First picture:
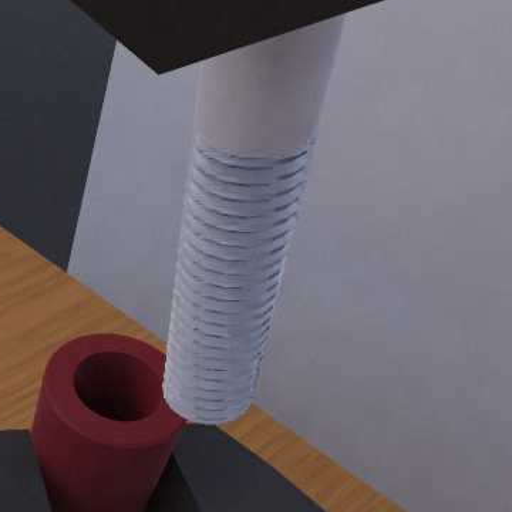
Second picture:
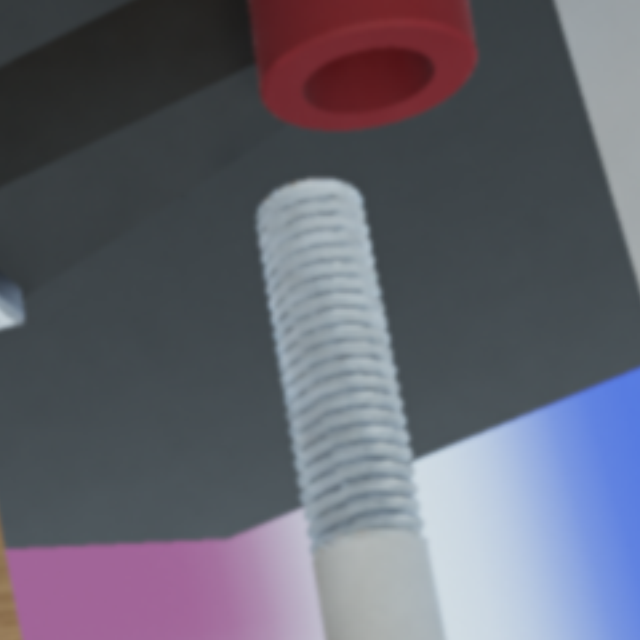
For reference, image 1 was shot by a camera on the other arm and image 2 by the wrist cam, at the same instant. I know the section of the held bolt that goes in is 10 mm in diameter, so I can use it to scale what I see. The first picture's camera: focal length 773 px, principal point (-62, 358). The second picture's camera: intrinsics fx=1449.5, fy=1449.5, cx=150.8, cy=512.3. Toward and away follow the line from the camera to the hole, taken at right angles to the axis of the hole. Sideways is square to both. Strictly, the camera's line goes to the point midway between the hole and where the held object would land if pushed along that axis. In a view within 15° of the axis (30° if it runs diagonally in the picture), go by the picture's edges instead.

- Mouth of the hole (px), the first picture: (117, 385)
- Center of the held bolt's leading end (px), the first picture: (206, 393)
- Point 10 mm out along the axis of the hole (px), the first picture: (136, 331)
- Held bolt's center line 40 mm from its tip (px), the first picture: (267, 54)
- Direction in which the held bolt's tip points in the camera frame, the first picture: [0.13, 0.69, 0.71]
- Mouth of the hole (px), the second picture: (368, 81)
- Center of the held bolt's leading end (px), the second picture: (308, 208)
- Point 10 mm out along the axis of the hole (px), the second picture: (383, 188)
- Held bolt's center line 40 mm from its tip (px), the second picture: (381, 620)
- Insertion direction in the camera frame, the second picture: [-0.10, -0.97, 0.20]
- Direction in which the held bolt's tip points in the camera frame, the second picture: [-0.11, -0.92, 0.37]
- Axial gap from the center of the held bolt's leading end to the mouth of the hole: 7.4 mm
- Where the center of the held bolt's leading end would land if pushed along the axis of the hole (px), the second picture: (298, 133)
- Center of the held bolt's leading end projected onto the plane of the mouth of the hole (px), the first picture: (187, 431)

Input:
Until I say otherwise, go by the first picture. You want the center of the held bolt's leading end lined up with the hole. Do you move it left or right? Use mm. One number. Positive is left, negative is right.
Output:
+9.8

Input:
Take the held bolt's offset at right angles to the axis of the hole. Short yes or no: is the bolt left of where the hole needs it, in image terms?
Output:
No

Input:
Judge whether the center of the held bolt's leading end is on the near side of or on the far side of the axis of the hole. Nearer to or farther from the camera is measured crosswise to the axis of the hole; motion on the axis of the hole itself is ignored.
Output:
Near side

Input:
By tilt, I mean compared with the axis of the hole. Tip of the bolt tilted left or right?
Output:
Right

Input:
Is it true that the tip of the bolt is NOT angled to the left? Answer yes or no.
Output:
yes

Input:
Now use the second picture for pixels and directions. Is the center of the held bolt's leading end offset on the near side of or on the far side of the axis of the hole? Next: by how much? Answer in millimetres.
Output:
Far side, 7.6 mm

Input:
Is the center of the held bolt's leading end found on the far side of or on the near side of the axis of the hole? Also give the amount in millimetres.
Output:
Far side, 7.6 mm
